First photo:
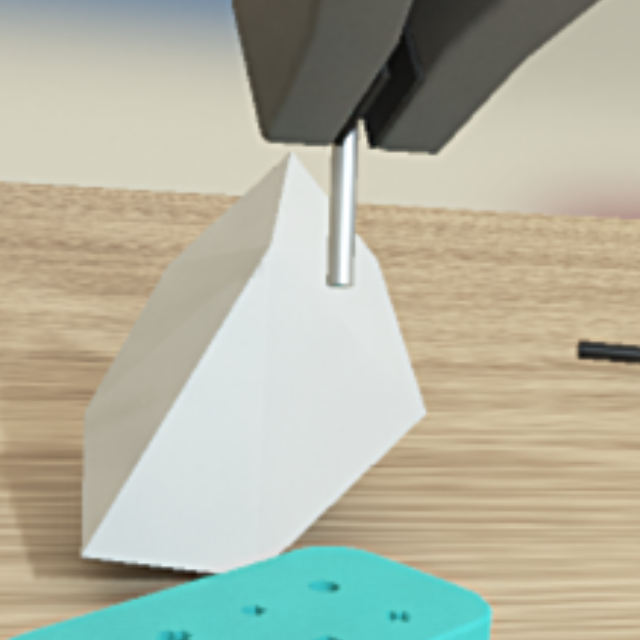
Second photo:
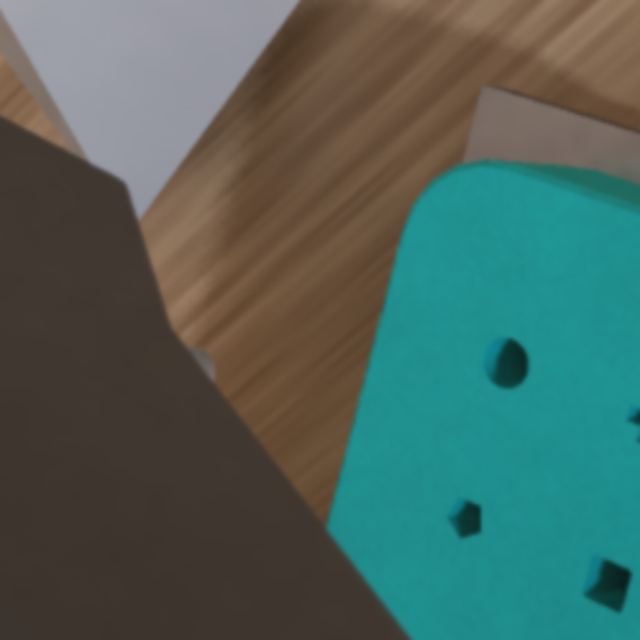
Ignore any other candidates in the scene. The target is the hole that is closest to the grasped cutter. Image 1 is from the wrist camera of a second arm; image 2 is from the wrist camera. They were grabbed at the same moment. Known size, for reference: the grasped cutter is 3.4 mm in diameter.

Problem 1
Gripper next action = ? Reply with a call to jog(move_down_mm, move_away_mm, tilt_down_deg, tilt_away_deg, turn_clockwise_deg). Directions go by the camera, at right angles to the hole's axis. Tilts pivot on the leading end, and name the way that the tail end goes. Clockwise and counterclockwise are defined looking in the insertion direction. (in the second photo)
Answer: jog(0.2, -1.1, 12, -7, 0)
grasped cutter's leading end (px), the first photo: (339, 287)
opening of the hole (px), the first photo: (324, 586)
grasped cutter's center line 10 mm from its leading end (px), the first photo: (342, 208)
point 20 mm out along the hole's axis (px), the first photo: (335, 443)
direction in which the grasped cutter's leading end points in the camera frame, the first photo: [-0.04, 1.00, 0.01]
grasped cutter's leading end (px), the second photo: (200, 376)
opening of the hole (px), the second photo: (506, 363)
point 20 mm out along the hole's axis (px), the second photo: (373, 369)
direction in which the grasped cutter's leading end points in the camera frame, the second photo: [0.74, 0.31, 0.60]
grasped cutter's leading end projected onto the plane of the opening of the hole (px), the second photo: (494, 361)
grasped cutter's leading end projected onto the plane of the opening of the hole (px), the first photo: (317, 584)

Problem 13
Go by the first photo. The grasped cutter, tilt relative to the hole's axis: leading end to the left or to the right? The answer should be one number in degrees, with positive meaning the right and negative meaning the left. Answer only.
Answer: 2

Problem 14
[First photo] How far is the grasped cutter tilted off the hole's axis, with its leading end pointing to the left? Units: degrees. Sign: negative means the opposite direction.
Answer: -2
